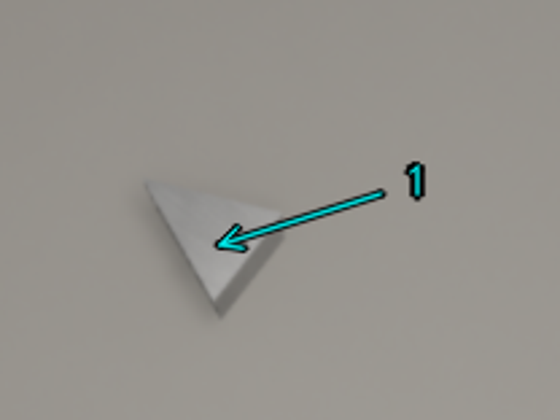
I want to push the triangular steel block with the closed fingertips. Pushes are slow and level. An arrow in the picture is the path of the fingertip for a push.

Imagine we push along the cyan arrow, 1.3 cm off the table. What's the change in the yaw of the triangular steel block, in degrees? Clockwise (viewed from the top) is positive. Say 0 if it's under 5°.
23
